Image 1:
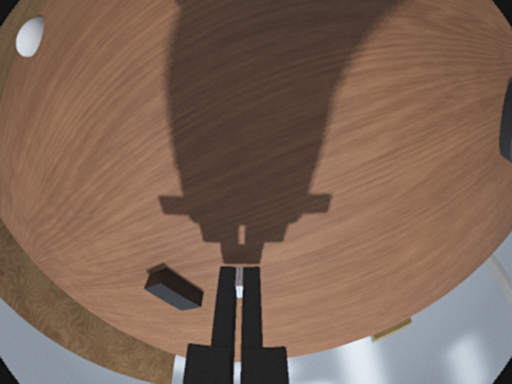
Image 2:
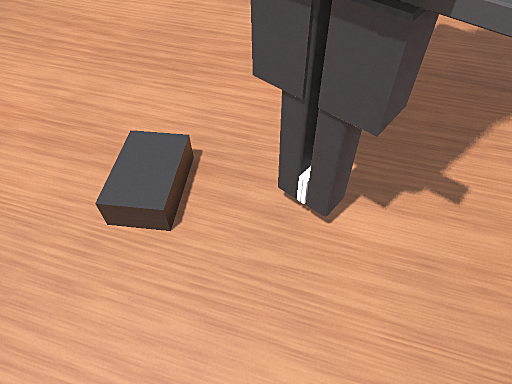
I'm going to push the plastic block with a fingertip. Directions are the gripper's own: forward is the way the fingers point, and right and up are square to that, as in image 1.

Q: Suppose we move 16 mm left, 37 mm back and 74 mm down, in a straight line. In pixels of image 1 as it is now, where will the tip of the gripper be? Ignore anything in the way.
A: [227, 347]

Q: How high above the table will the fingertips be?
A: 47 mm

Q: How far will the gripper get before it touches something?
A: All the way
